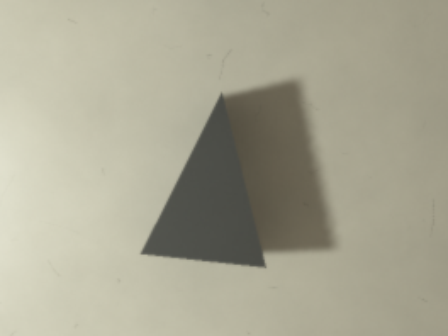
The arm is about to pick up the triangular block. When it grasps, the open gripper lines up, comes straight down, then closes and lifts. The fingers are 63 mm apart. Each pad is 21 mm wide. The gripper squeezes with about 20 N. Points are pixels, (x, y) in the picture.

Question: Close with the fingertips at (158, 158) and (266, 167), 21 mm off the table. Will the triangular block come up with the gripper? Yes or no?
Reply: Yes
